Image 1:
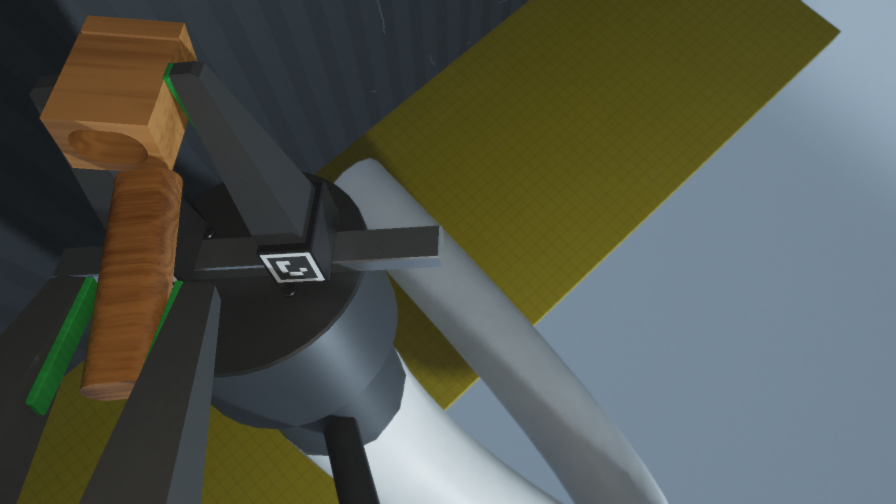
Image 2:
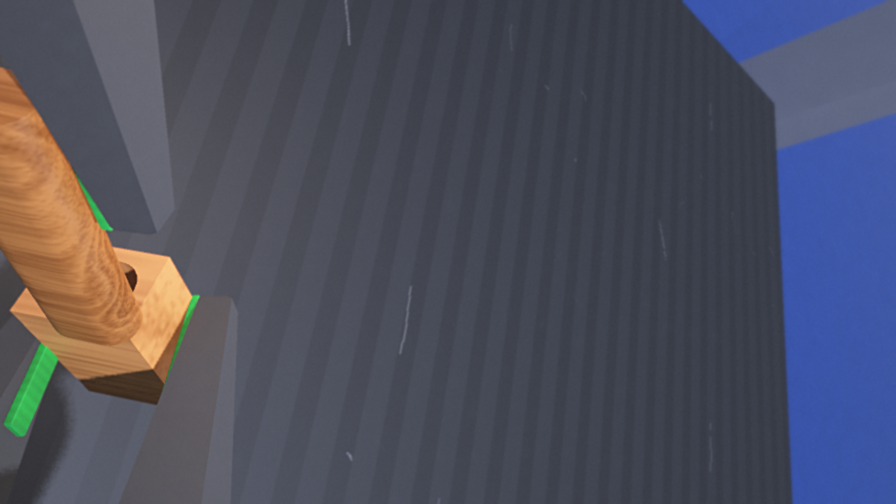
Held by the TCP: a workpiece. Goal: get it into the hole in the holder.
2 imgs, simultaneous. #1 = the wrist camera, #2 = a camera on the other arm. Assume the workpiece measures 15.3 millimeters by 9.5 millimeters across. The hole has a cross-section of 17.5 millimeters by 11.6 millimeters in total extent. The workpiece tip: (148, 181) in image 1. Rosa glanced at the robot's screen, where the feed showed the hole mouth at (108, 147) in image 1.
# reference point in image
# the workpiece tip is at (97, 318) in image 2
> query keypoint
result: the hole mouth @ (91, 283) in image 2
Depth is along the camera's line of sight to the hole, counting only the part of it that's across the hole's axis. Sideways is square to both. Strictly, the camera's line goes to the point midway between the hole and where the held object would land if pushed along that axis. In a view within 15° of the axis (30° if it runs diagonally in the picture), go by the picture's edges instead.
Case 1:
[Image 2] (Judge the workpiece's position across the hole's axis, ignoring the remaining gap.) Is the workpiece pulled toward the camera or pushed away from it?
pulled
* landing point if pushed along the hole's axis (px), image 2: (104, 326)
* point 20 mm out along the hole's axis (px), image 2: (39, 214)
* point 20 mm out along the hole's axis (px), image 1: (80, 219)

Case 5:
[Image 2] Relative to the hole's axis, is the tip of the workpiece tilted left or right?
left

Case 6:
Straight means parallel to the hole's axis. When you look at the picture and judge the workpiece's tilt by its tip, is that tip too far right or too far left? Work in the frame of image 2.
The tip is too far left.
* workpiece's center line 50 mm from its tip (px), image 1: (123, 377)
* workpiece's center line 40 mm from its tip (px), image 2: (13, 166)
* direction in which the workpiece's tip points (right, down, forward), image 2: [-0.15, 0.57, 0.81]
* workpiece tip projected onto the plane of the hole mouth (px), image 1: (151, 172)
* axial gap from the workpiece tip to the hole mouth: 2.7 mm

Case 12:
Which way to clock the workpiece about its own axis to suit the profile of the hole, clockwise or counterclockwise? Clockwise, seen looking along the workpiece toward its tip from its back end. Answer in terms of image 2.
clockwise

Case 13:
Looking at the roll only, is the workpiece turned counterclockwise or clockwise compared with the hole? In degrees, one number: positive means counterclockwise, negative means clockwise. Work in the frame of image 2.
3

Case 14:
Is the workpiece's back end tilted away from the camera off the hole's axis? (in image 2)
no

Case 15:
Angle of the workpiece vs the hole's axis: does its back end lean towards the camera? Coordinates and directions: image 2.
yes
